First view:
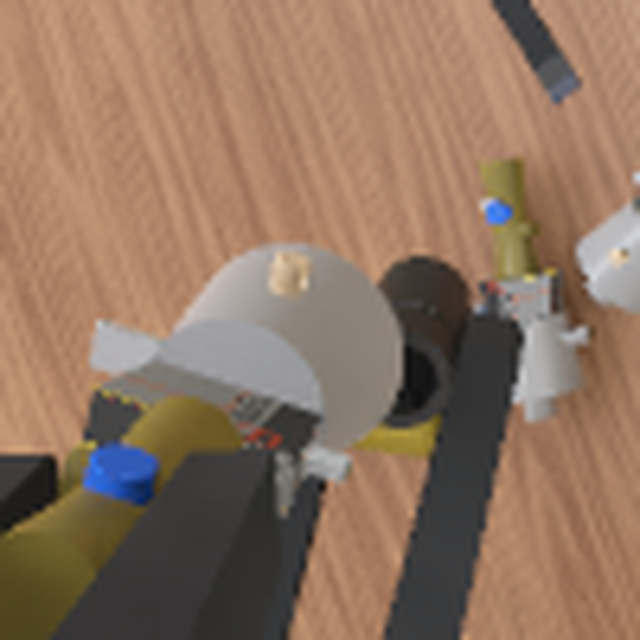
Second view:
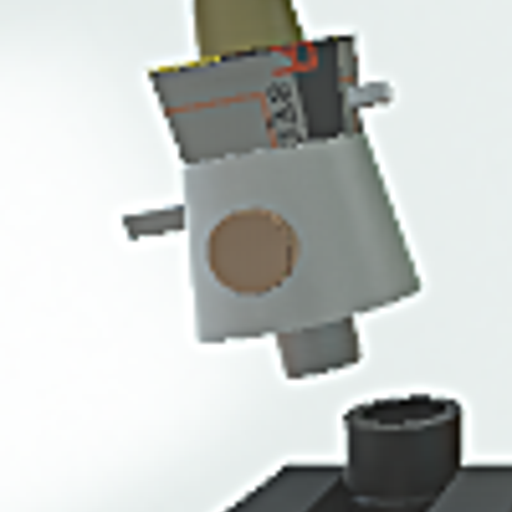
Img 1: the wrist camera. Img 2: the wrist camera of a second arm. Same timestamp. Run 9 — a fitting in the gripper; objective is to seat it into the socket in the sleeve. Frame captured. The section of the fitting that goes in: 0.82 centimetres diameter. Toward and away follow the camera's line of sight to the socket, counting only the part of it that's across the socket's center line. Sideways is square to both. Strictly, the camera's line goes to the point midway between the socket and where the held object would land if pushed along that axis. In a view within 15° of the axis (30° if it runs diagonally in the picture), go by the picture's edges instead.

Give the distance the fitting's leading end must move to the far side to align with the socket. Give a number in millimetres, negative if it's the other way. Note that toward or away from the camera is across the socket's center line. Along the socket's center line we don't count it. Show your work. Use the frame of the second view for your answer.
The second view: leading end at [323, 367], socket at [403, 411]
The first view: leading end at [317, 331], socket at [399, 380]
Let g be the gap along the axis, d the offset away from the second view's camera, and s the offset to the right in the second view
s ≈ -7.7 mm
In the second view it looks 5.4 mm out along the axis: 0.96 g + 0.28 d + 0.01 s = 5.4
In the first view it looks -2.6 mm out along the axis: 0.43 g - 0.84 d - 0.32 s = -2.6
Solving: g = 3.4 mm, d = 7.8 mm
So: -7.8
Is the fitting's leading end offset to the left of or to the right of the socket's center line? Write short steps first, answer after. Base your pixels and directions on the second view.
Leading end at [323, 367], socket at [403, 411]
Gap along the axis ≈ 3.4 mm
Pushed straight in, it lands at [325, 397]
Its miss has a component of 77.6 px left
Scale that way ≈ 10.03 px/mm
Offset = 77.6 / 10.03 = 7.7 mm
So: left
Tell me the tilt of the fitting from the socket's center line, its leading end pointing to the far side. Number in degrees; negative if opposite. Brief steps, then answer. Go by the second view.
If it were straight, the fitting would be seen about 75° from end-on
It's seen about 80° from end-on
Its back end leans 80 - 75 = 5° to the far side, so its leading end points to the near side
So: -5
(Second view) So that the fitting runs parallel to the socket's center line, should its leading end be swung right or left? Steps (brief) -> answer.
Leading end at [323, 367]
30 mm back along its center line: [261, 90]
If it were straight, that would be at [310, 86]
The difference has a component of 49.8 px left
At about 10.26 px/mm, that's 49.8 / 10.26 = 4.9 mm
Its back end leans asin(4.9 / 30) = 9° that way, so its leading end points right
So: left
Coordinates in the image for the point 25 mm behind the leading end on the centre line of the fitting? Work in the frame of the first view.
[227, 416]
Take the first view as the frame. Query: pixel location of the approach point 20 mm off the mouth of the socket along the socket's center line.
[373, 464]
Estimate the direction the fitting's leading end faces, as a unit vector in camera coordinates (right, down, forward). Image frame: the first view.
[0.15, -0.19, 0.97]
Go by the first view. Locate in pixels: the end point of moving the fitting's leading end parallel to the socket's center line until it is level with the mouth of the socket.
[322, 318]
